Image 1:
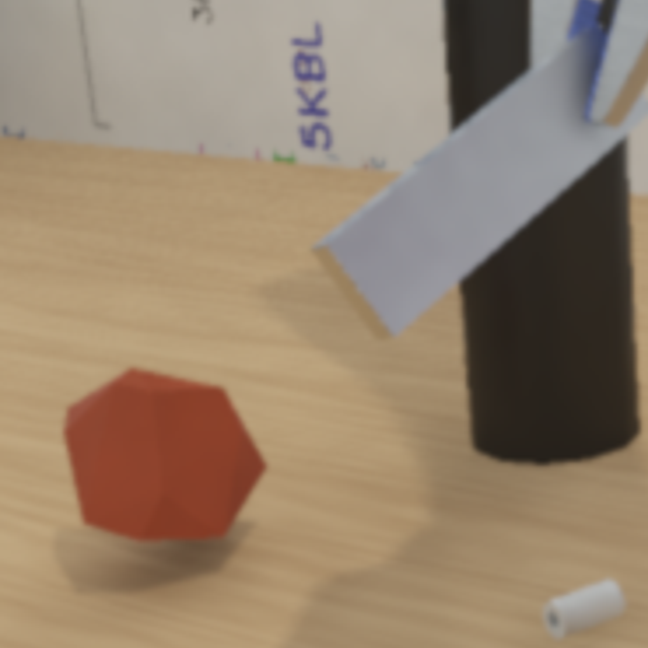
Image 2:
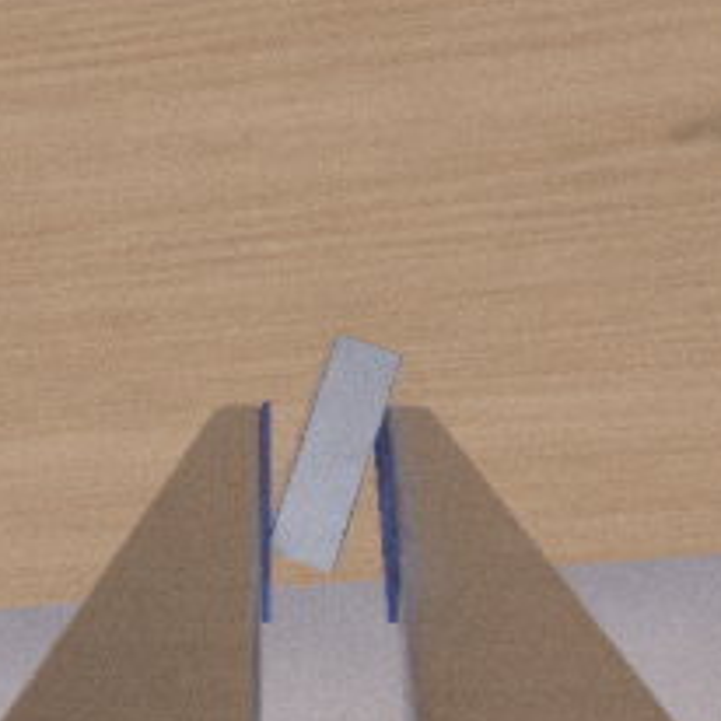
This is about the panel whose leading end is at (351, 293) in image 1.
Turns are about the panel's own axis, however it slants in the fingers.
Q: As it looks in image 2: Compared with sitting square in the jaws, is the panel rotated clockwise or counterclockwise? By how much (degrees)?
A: 19° clockwise
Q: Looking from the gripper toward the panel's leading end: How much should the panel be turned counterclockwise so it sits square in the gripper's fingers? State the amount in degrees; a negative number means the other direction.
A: +19
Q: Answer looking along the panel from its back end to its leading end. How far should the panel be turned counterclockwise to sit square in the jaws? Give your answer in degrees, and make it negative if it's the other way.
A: +19
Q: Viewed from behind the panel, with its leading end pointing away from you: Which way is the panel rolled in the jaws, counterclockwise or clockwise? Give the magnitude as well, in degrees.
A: 19° clockwise
